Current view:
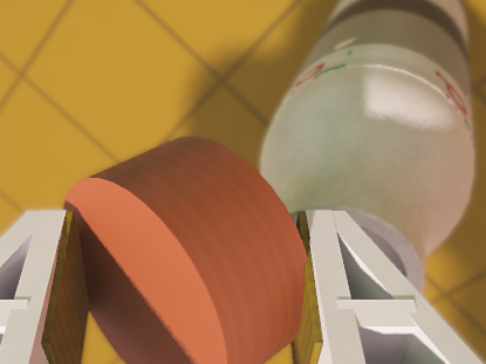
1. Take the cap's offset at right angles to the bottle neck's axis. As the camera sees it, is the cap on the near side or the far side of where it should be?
the near side

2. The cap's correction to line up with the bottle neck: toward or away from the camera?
Away

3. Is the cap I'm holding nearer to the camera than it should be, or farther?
It's nearer than it should be.

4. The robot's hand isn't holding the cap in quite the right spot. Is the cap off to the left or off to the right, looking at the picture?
It's off to the left.

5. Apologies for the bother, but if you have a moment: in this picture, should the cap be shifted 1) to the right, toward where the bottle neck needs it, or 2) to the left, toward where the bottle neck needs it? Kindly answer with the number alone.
1

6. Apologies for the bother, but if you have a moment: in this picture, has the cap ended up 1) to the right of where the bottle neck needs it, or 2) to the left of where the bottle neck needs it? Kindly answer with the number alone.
2

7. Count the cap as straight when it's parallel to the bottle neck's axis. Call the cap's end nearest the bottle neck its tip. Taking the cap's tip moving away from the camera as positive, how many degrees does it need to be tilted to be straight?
8°

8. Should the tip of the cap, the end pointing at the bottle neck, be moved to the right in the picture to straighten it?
No

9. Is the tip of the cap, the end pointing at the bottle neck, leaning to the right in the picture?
Yes

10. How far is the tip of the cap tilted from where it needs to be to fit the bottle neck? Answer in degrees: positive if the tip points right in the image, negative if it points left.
+27°
